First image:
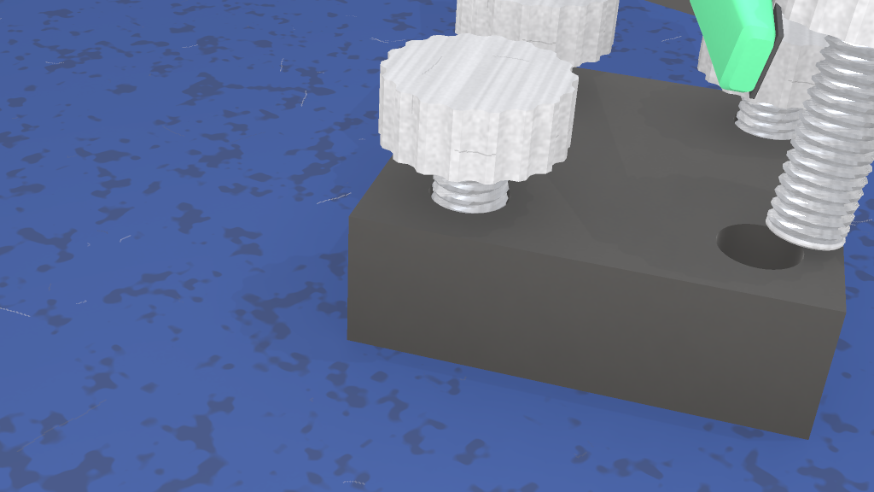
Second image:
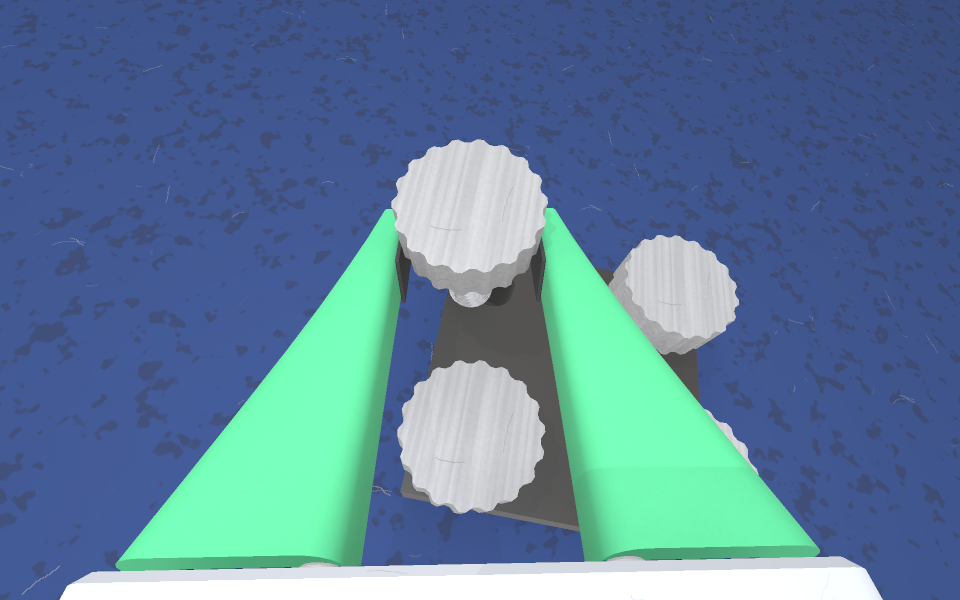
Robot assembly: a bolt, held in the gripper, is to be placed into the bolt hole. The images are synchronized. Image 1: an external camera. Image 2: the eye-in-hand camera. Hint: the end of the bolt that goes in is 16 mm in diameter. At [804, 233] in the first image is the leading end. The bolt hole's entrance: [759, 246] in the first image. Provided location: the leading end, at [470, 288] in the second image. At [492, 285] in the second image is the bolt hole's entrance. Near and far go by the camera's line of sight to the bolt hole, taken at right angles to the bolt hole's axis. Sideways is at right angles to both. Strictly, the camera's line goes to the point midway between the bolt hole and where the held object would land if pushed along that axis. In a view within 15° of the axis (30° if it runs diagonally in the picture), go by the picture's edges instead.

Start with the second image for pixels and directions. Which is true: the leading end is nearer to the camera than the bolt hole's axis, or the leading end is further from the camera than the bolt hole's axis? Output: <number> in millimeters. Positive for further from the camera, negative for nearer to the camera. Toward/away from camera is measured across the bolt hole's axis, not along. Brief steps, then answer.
The second image: leading end at [470, 288], bolt hole at [492, 285]
The first image: leading end at [804, 233], bolt hole at [759, 246]
Let g be the gap along the axis, d the offset away from the second image's camera, and s the offset to the right in the second image
s ≈ -7.6 mm
In the second image it looks -3.1 mm out along the axis: 0.5 g + 0.87 d + 0.04 s = -3.1
In the first image it looks 4.3 mm out along the axis: 0.87 g - 0.49 d - 0.01 s = 4.3
Solving: g = 2.3 mm, d = -4.5 mm
So: -4.5
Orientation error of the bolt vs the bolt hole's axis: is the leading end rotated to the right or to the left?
right
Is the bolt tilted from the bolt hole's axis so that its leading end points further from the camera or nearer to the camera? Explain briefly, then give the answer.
If it were straight, the bolt would be seen about 29° from end-on
It's seen about 22° from end-on
Its top leans 29 - 22 = 7° nearer to the camera, so its leading end points further from the camera
So: further
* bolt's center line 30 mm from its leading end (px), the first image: [854, 88]
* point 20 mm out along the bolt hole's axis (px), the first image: [781, 154]
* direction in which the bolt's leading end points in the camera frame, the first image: [-0.17, 0.88, 0.43]
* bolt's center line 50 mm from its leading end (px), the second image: [470, 215]
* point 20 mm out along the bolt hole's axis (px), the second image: [501, 257]
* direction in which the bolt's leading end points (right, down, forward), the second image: [-0.02, 0.35, 0.94]
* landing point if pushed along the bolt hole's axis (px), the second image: [470, 290]
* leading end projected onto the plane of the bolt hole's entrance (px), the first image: [801, 243]
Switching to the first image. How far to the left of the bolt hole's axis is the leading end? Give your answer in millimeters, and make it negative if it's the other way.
-7.5
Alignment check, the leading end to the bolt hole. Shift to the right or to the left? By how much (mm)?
left, 7.5 mm
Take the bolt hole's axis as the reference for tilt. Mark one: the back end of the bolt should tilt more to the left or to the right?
left
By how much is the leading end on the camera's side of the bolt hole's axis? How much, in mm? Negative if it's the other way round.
-4.8
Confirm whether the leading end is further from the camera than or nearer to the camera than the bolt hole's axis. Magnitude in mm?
further, 4.8 mm
